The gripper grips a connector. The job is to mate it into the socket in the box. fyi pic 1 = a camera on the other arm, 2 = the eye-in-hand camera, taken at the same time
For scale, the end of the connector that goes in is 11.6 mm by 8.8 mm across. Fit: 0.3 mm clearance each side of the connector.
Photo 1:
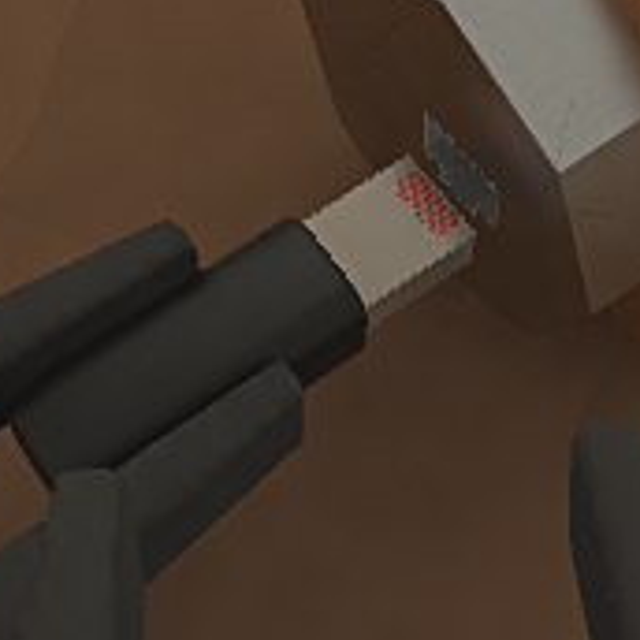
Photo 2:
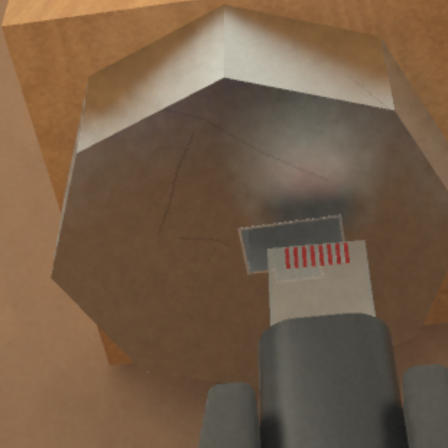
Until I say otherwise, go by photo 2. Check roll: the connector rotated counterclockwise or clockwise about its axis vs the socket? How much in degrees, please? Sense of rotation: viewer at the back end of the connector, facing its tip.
clockwise, 3 degrees

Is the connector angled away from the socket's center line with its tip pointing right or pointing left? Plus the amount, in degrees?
0 degrees

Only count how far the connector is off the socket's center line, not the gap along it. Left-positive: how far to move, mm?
2.8 mm

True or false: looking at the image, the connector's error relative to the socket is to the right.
True

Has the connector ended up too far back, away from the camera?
No

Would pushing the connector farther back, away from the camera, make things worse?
No

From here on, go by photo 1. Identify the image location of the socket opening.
(460, 169)

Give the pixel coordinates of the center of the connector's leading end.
(441, 206)

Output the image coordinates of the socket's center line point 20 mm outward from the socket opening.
(312, 266)

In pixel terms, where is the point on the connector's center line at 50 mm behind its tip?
(42, 469)

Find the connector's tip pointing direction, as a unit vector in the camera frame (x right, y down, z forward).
[0.81, -0.49, 0.31]

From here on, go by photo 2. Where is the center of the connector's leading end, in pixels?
(317, 263)

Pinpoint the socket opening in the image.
(293, 245)

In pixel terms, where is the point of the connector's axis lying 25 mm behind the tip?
(332, 428)

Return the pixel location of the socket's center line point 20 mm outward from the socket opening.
(302, 366)

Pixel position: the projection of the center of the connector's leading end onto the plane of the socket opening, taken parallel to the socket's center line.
(315, 236)

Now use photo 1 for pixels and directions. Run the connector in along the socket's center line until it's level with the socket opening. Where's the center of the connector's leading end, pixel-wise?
(476, 183)
